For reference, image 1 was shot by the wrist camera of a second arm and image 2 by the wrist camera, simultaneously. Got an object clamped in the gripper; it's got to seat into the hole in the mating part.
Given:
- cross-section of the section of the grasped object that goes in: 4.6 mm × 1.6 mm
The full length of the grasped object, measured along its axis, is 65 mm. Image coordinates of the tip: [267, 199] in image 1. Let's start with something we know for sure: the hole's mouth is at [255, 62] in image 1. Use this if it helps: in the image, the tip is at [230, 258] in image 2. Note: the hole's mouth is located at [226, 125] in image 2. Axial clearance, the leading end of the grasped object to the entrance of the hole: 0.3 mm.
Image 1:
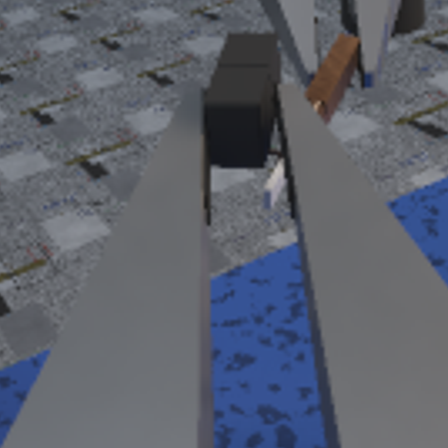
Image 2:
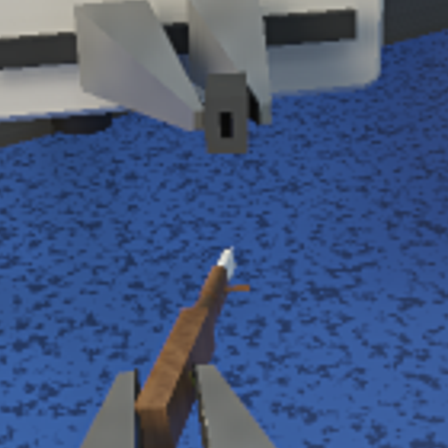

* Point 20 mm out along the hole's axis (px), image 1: [270, 12]
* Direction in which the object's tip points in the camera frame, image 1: [-0.36, 0.39, -0.85]
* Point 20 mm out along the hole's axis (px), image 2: [225, 153]
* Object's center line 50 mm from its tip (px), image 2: [176, 378]
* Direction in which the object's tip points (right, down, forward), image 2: [0.27, -0.45, 0.85]
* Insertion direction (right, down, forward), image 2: [0.09, -0.43, 0.90]
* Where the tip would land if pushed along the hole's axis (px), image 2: [230, 257]
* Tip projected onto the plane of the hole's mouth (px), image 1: [266, 200]
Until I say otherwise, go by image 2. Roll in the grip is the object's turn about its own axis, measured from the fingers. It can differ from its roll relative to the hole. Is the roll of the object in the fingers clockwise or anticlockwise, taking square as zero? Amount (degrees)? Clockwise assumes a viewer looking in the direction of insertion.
Unclear from this view: somewhere between 0 deg and 34 deg anticlockwise. I'd look again from closer, or from another side.
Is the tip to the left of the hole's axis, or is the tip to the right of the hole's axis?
Right
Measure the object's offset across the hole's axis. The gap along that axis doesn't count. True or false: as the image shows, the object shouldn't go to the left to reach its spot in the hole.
False
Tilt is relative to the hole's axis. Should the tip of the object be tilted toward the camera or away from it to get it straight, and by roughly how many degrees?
Away from the camera, 3°
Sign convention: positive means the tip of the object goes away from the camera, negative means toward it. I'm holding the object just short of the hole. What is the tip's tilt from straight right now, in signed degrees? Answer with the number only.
-3
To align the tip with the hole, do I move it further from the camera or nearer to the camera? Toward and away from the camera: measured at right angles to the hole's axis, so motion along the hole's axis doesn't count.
Nearer
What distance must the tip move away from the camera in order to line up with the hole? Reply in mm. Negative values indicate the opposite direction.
-29.4
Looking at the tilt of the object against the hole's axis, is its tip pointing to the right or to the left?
Right
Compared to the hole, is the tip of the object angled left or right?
Right.
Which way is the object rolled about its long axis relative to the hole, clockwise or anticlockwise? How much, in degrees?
Hard to tell from this view: somewhere between 18 deg clockwise and 15 deg anticlockwise. I'd look again from closer, or from another side.
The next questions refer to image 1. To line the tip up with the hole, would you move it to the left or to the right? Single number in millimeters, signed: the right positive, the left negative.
-8.0
